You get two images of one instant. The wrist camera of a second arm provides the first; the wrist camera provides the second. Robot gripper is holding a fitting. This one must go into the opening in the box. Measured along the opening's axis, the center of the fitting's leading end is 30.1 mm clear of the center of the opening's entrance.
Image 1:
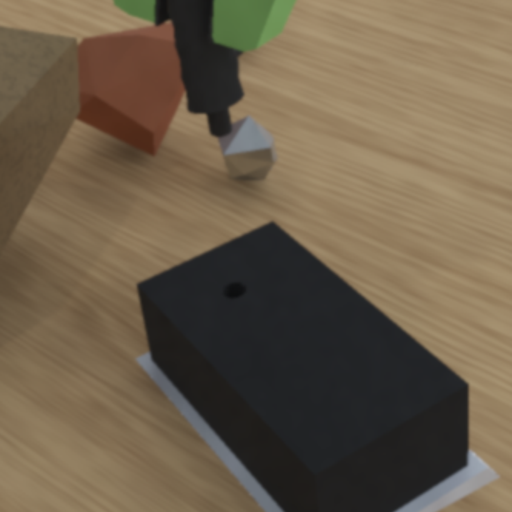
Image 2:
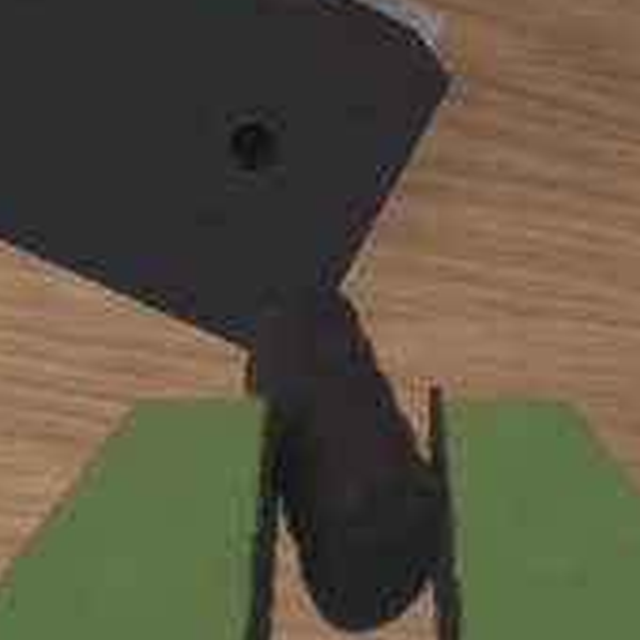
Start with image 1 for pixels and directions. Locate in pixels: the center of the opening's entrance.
(233, 289)
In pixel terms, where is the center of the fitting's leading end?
(221, 131)
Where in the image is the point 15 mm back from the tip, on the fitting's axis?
(205, 44)
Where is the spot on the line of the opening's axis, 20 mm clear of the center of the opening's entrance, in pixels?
(220, 192)
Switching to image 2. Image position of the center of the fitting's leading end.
(289, 321)
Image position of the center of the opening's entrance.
(252, 147)
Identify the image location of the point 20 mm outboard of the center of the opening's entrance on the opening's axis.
(275, 232)
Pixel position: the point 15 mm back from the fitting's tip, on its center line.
(329, 425)
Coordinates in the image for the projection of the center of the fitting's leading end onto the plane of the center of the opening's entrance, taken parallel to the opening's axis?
(252, 175)
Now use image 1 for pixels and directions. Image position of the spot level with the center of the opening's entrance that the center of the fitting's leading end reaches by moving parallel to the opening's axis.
(241, 281)
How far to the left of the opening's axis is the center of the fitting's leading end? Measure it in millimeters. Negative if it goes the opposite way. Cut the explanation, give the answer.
-1.4
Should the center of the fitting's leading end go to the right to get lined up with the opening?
No
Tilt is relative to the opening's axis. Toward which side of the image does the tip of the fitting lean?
Right
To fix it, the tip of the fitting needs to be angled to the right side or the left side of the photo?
It needs to be angled to the left side.
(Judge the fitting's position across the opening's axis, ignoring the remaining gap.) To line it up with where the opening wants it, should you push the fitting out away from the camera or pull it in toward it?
Pull in
